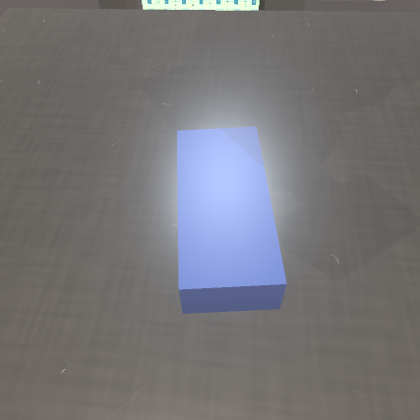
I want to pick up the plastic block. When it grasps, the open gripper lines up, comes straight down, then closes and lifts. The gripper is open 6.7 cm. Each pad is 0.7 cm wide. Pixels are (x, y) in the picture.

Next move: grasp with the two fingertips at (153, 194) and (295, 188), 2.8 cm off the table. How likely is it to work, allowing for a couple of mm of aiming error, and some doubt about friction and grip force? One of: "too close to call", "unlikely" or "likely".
unlikely
